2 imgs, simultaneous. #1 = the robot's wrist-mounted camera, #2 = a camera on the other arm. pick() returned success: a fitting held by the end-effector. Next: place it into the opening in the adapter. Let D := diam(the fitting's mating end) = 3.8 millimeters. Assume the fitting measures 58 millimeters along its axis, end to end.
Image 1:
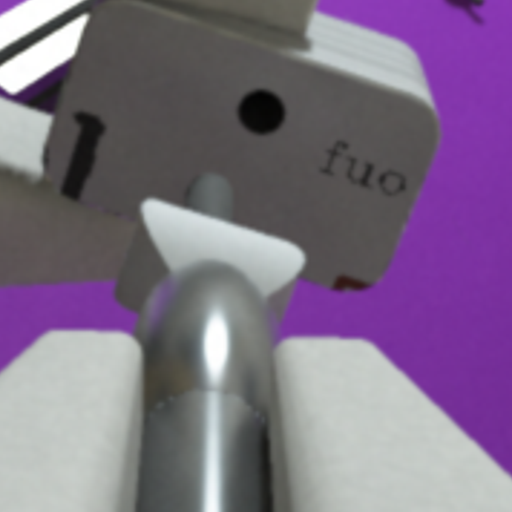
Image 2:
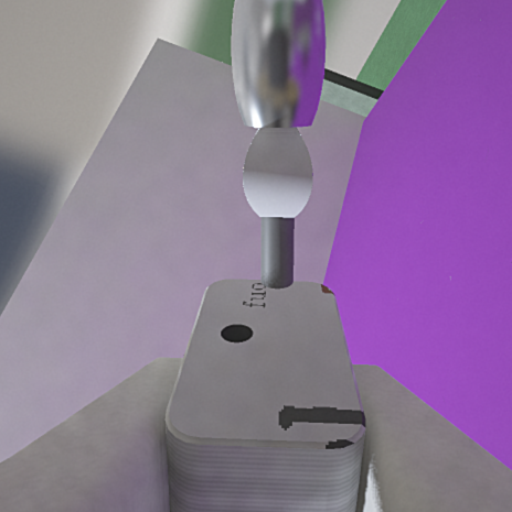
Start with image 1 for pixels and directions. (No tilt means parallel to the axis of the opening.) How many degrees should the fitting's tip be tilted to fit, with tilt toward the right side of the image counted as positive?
3.6°
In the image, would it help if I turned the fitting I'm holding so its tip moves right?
Yes
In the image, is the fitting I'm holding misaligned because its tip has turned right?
No
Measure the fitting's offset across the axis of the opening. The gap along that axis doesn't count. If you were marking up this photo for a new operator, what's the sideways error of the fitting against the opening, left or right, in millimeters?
Left, 3.4 mm
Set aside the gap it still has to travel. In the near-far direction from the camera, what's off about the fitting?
It's too far from the camera.
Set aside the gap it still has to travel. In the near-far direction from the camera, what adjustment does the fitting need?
Move it nearer the camera.
